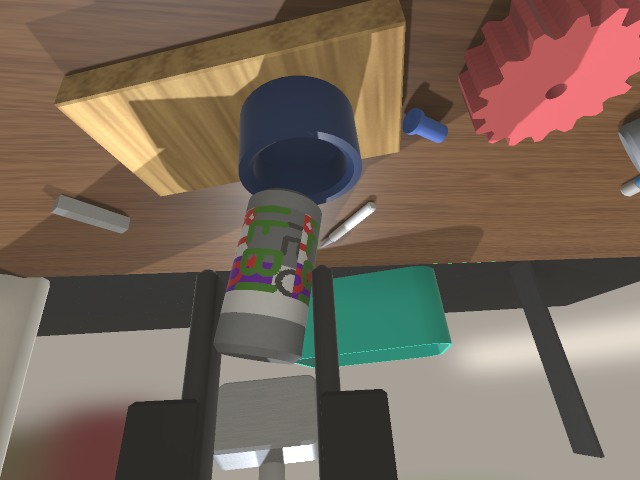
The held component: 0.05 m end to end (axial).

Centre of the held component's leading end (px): [286, 205]
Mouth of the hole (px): [301, 175]
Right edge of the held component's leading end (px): [316, 209]
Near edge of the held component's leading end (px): [284, 188]
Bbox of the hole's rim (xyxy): [253, 142, 347, 200]
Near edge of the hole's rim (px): [300, 142]
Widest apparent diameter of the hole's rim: 94 px
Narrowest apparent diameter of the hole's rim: 58 px
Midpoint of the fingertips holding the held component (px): [267, 274]
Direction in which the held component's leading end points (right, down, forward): [0.13, -0.90, 0.41]
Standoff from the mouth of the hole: 5 mm
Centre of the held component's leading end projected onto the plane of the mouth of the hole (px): [285, 193]
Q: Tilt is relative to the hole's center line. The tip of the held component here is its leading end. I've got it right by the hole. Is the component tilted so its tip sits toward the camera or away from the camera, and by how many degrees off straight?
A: Tip toward the camera, 2°
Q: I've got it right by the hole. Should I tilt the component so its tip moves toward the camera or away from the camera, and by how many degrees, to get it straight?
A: Tip away from the camera, 2°
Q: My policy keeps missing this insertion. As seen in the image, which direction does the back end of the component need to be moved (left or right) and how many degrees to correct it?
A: Right, 12 degrees
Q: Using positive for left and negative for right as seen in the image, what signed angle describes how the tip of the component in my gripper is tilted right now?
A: -12°
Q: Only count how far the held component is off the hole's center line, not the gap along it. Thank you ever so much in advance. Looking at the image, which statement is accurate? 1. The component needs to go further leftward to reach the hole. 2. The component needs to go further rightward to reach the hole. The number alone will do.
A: 2
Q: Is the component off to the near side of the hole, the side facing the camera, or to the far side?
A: far
